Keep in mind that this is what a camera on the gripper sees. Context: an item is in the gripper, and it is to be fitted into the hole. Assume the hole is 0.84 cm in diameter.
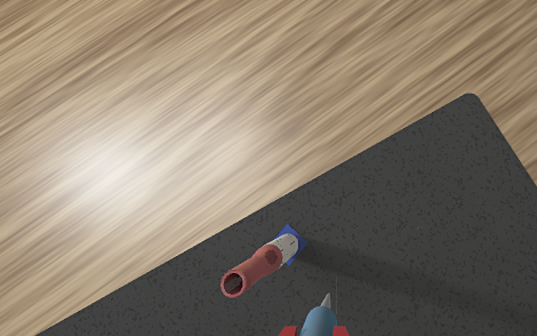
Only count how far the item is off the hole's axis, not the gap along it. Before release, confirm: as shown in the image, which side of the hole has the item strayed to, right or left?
Right
